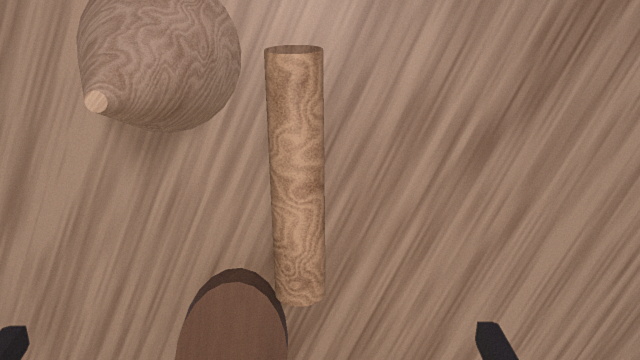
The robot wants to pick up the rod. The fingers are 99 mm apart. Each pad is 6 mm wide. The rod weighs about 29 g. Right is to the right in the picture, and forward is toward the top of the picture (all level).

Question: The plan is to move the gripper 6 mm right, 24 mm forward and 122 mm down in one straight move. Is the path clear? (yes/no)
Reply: no

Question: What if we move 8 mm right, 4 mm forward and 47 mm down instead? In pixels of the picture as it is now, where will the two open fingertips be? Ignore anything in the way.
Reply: (123, 222) and (459, 221)

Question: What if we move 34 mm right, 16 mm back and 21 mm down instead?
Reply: (205, 333) and (572, 330)

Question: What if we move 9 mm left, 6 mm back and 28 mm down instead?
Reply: (45, 291) and (413, 288)

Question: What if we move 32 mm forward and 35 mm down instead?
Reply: (66, 146) and (451, 147)

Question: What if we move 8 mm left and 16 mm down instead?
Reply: (22, 295) and (426, 292)

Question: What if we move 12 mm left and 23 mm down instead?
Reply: (19, 279) and (405, 277)

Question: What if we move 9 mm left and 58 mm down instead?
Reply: (78, 220) and (395, 219)
